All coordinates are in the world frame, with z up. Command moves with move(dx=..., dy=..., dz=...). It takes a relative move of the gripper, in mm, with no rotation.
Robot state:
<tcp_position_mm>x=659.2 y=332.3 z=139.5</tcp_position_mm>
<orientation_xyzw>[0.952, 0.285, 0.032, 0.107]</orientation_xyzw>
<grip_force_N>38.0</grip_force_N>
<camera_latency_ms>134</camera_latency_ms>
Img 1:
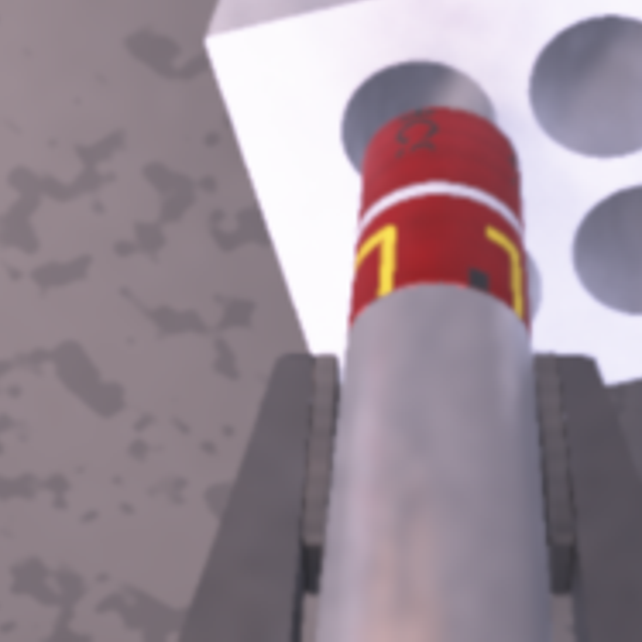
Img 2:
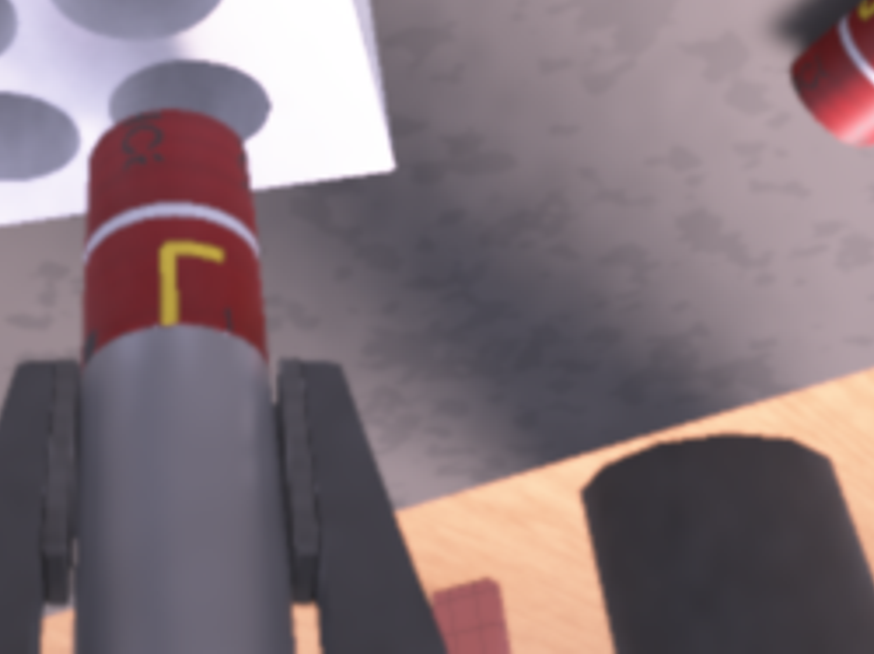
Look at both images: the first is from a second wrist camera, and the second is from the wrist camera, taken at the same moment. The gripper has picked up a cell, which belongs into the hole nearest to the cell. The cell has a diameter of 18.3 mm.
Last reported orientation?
[0.952, 0.285, 0.032, 0.107]

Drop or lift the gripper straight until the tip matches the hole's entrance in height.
move(dx=0.0, dy=0.0, dz=-7.5)
